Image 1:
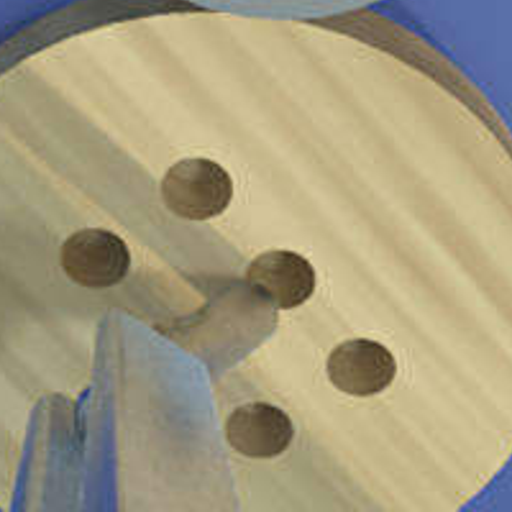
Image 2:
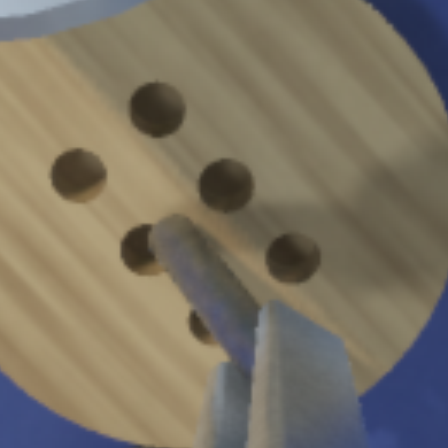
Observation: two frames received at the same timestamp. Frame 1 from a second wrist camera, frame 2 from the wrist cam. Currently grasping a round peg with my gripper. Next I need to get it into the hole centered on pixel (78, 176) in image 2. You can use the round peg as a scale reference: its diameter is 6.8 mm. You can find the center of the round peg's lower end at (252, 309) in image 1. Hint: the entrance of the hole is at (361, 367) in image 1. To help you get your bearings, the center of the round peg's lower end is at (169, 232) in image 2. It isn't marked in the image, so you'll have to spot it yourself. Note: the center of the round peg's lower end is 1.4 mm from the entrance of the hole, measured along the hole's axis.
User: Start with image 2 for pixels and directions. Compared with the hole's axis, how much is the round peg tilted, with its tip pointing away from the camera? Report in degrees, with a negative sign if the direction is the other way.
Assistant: -12.8

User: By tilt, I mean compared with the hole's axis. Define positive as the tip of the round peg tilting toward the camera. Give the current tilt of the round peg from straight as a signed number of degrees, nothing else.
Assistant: 12.8

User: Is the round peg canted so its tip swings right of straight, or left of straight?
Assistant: Left

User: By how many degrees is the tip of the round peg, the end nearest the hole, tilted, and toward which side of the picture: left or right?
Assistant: 24.8° to the left

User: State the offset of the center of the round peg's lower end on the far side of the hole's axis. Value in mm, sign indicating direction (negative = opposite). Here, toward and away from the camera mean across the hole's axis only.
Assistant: 6.0

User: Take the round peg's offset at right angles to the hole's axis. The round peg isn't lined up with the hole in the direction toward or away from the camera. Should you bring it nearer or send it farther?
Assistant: Nearer
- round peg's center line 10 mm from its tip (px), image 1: (213, 339)
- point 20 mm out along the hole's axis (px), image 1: (373, 499)
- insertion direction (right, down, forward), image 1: [0.08, -0.35, 0.93]
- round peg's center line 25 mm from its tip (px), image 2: (252, 341)
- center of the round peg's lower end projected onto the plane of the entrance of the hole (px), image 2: (169, 229)
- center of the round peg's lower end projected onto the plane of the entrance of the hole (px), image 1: (252, 302)

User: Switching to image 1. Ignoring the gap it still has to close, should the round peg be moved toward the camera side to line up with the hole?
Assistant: No

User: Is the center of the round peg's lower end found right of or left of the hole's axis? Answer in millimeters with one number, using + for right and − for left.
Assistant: -11.2

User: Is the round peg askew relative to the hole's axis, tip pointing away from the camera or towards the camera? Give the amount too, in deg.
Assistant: away, 17.8°

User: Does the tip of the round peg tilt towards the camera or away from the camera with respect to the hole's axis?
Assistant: away
